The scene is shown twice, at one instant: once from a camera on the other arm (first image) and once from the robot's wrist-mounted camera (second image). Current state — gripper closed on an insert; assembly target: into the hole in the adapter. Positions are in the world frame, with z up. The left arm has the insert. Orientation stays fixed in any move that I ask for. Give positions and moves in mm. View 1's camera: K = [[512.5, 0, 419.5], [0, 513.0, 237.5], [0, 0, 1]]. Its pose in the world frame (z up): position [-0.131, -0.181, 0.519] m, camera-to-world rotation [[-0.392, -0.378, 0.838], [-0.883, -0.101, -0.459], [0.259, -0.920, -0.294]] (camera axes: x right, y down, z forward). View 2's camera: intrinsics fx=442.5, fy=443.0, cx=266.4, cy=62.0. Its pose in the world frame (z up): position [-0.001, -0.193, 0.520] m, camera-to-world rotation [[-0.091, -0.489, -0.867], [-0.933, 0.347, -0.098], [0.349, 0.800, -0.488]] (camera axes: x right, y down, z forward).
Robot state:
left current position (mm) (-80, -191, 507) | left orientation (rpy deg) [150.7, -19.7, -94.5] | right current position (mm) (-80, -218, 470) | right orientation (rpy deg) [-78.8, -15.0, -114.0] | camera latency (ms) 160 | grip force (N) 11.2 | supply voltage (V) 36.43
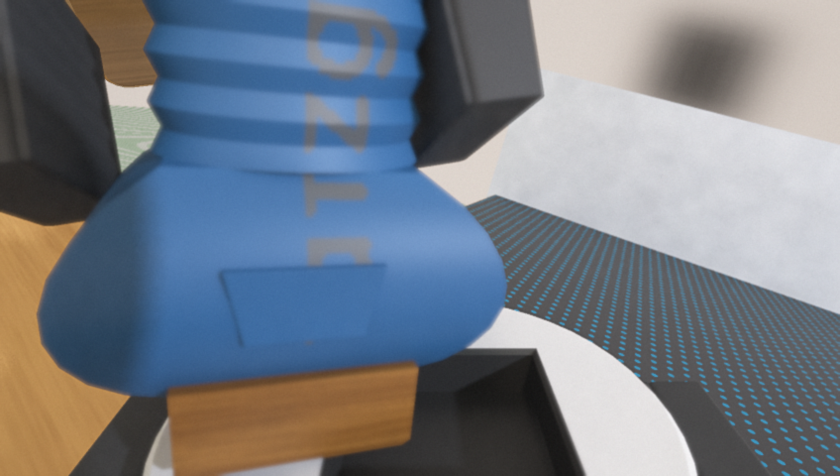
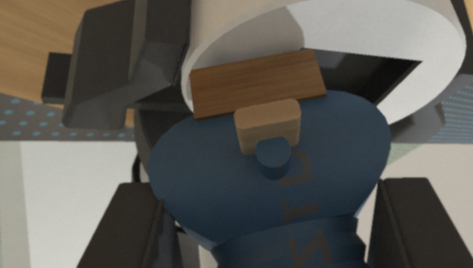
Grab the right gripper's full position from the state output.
(-80, -218, 470)
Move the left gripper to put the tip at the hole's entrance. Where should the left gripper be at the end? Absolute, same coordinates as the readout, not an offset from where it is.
(-88, -208, 510)
